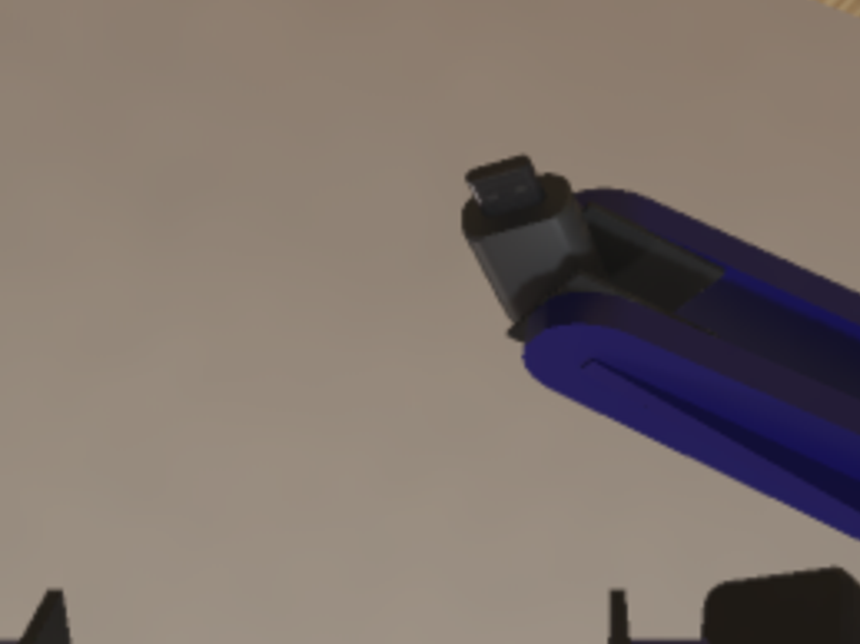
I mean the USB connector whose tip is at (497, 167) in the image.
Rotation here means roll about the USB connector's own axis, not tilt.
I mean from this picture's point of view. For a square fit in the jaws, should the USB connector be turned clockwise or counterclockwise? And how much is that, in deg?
15 deg clockwise
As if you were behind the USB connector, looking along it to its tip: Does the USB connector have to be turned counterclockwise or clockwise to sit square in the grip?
counterclockwise
